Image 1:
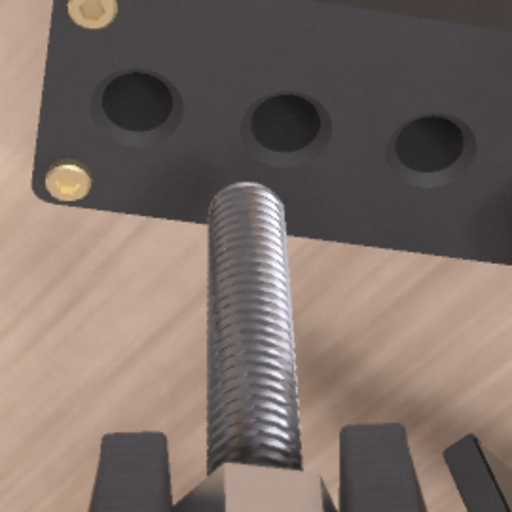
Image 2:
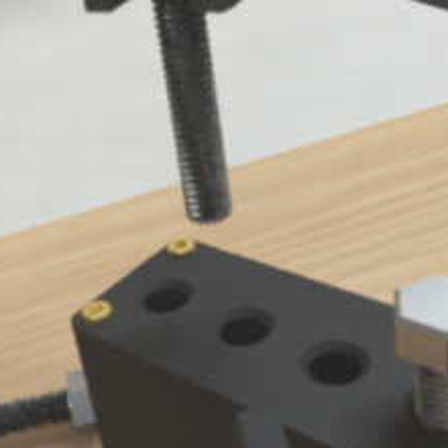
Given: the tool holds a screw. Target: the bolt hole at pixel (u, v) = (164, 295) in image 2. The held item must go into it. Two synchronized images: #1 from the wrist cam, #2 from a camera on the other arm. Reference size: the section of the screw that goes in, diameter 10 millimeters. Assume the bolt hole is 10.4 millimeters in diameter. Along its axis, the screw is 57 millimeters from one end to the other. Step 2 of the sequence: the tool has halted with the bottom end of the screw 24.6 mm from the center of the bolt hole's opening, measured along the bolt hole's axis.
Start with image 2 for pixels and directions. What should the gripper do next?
Shift the screw 12.6 mm left and 8.8 mm away from the camera. Then guide it straight in.
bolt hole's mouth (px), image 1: (136, 108)
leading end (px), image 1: (245, 210)
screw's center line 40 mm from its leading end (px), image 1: (254, 448)
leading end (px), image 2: (209, 213)
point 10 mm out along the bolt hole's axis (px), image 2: (157, 259)
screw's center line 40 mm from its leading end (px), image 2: (182, 29)
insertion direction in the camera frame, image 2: [0.19, 0.87, 0.46]
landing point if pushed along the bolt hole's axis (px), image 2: (224, 309)
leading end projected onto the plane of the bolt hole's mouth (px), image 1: (242, 108)
